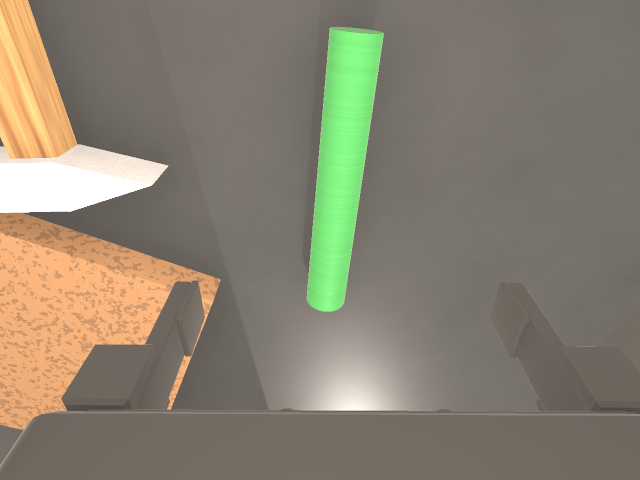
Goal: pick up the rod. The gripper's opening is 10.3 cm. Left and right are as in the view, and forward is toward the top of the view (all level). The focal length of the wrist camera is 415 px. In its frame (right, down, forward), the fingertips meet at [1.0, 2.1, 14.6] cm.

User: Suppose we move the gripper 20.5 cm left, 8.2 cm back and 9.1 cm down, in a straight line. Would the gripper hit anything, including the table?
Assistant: Yes.

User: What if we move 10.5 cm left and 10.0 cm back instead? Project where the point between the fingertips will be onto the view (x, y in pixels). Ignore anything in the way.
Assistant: [121, 461]

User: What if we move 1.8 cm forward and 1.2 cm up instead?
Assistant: [352, 278]

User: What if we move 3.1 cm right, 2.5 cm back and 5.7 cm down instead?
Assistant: [402, 265]

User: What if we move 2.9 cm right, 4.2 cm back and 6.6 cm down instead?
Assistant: [393, 280]
